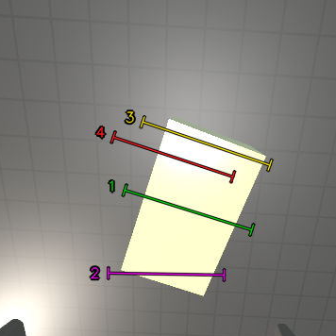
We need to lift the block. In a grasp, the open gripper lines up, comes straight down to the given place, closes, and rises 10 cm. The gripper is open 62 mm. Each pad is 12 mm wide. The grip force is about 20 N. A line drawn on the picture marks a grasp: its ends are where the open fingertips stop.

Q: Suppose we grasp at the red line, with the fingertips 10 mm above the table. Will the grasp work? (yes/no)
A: no
